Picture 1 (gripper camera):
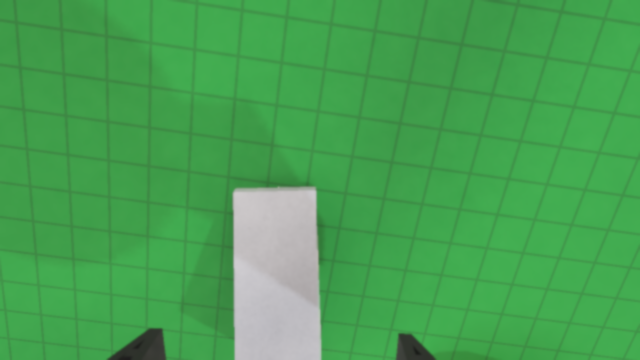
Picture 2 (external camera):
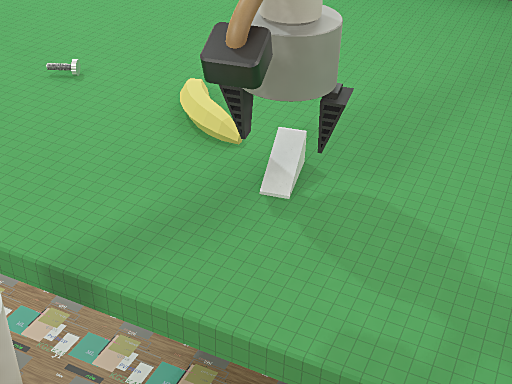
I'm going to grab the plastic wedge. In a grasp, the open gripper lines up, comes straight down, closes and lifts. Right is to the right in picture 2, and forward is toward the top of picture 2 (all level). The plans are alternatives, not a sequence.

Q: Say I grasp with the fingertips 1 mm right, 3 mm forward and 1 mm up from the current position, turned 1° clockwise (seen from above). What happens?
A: The fingers miss it, and close on air.

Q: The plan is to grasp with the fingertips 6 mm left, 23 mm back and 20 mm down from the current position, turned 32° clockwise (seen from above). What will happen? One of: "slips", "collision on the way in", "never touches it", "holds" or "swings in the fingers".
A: slips

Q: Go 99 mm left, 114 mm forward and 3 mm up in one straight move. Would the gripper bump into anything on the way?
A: No.
